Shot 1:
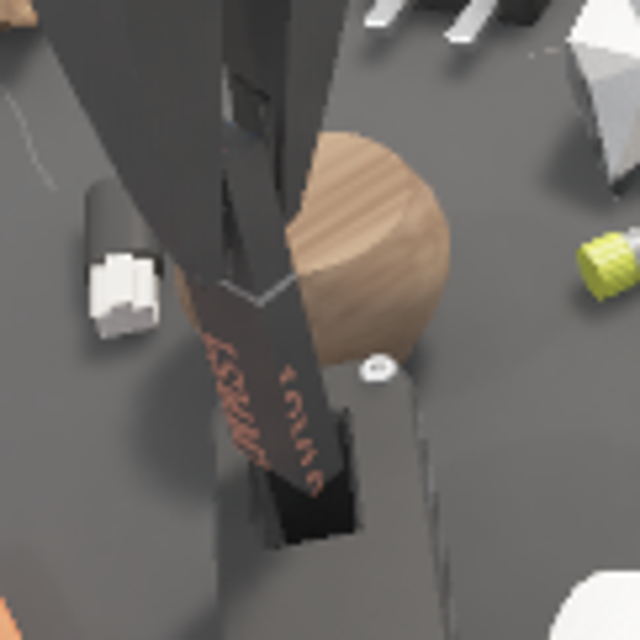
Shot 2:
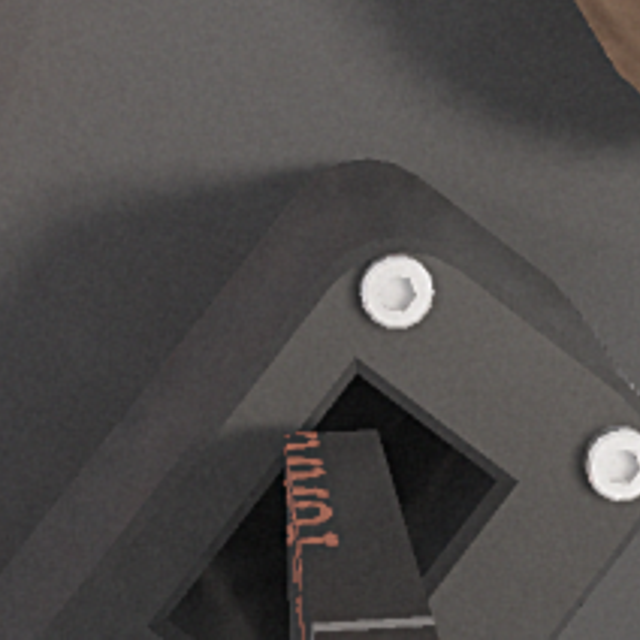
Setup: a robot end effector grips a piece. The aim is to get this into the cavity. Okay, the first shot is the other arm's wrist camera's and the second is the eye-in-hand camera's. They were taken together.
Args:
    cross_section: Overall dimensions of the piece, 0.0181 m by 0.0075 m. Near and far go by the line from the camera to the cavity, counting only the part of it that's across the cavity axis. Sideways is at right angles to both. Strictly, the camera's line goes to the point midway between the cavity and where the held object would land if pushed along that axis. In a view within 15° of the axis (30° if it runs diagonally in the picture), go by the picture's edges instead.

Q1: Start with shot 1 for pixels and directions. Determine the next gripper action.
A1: Turn the piece 40 degrees clockwise, as seen from its rear end. Then slide it straight in.

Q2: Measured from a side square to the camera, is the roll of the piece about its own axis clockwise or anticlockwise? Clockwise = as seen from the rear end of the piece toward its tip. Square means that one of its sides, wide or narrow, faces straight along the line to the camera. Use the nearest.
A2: Anticlockwise
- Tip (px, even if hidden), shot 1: (290, 460)
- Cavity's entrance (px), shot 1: (303, 478)
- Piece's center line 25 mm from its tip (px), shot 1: (261, 354)
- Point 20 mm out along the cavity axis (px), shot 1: (281, 395)
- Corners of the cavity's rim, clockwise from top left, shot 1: (253, 431), (343, 413), (356, 527), (261, 546)
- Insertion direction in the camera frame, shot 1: [0.02, 0.76, 0.65]
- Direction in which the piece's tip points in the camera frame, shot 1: [0.02, 0.76, 0.65]
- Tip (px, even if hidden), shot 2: (333, 539)
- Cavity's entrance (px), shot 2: (333, 553)
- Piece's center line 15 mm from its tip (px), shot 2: (345, 603)
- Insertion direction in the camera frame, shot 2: [-0.08, -0.01, 1.00]
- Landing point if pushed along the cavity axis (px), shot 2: (330, 527)
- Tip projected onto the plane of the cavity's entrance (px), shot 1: (293, 472)
